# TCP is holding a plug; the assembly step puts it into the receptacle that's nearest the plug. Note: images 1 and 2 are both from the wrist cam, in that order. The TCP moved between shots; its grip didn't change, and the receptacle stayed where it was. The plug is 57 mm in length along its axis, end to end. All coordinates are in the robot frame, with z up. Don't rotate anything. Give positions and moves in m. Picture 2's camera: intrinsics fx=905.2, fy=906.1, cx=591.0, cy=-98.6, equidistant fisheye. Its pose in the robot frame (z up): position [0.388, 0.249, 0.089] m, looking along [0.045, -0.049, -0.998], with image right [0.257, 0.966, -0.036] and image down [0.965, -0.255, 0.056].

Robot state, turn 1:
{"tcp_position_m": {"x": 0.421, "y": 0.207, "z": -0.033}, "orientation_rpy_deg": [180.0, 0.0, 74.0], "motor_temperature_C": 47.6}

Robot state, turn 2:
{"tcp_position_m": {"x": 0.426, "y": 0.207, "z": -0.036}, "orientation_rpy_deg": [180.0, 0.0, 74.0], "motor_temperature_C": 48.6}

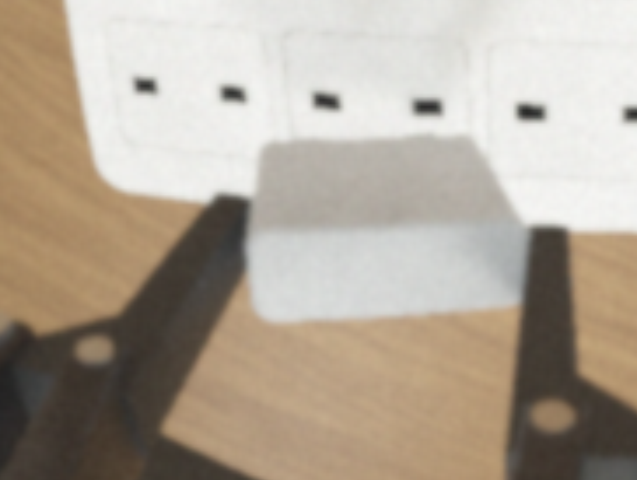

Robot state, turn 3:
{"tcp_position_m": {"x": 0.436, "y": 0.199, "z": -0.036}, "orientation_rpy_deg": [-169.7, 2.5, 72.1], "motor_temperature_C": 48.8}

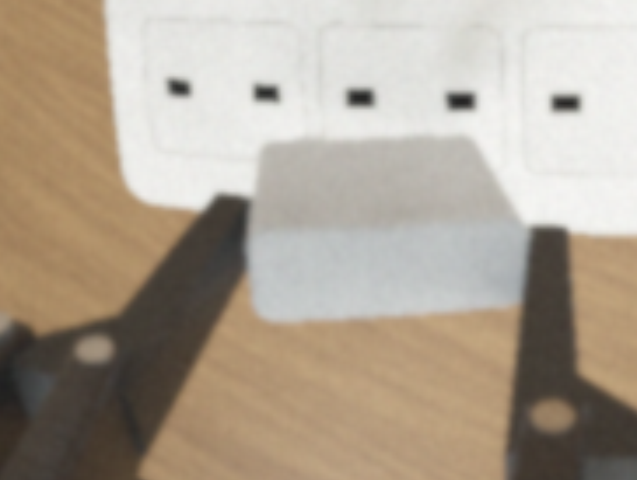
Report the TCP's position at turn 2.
{"x": 0.426, "y": 0.207, "z": -0.036}
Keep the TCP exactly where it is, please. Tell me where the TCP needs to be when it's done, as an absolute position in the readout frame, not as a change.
{"x": 0.436, "y": 0.199, "z": -0.036}
